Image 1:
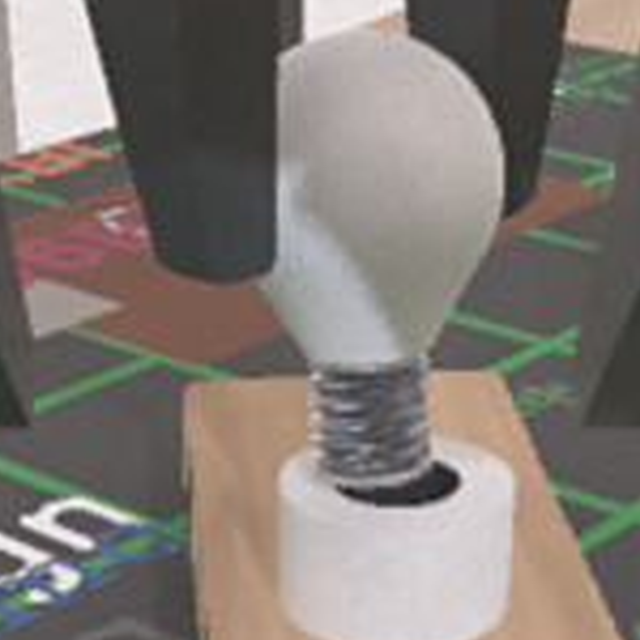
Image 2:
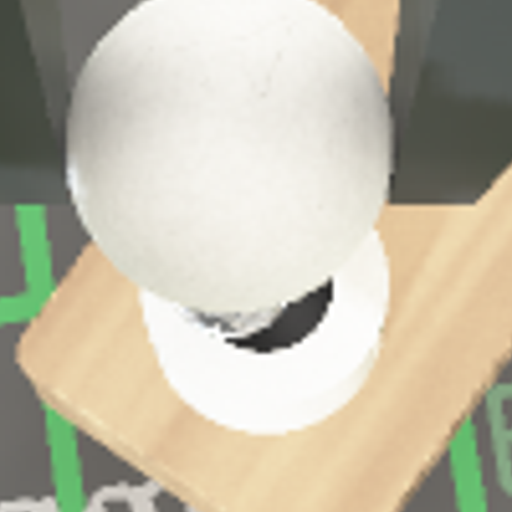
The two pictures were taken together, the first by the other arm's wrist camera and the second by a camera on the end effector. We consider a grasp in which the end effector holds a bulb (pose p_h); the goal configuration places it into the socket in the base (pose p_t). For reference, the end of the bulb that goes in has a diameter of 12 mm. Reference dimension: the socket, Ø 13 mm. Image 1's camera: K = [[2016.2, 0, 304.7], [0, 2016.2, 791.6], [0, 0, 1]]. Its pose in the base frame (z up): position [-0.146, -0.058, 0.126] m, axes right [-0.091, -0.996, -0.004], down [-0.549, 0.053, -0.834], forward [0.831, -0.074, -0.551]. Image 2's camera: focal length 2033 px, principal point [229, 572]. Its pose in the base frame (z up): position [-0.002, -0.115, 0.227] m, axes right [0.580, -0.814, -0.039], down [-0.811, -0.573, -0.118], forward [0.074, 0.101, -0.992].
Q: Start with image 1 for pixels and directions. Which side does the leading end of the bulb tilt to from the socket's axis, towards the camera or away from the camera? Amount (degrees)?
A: Towards, 6.9°
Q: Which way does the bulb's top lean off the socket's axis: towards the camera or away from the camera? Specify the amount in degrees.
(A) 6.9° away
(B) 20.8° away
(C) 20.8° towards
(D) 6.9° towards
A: A
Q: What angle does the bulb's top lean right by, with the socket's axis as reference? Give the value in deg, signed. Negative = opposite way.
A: -3.3
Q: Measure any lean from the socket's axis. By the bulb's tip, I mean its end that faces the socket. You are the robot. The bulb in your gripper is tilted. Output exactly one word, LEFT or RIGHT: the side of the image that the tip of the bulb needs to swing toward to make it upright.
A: LEFT
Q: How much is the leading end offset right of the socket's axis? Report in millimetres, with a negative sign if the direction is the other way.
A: -2.3
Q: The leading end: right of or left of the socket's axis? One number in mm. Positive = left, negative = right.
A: 2.3
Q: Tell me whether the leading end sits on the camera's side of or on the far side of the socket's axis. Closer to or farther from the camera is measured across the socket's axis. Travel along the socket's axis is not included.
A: Camera's side
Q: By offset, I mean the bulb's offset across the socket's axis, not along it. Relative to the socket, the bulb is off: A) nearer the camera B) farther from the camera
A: A
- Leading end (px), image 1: [373, 470]
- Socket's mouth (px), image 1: [396, 480]
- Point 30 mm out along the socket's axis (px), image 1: [403, 175]
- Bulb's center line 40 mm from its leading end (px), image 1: [354, 34]
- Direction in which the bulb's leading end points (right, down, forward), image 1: [0.06, 0.89, 0.44]
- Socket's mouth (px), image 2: [264, 284]
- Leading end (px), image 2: [229, 279]
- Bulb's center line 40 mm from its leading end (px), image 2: [229, 71]
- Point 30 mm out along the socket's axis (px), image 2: [255, 186]
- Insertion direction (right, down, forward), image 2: [0.04, 0.12, 0.99]
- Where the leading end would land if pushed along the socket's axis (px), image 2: [230, 285]
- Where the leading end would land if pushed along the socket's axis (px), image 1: [372, 489]
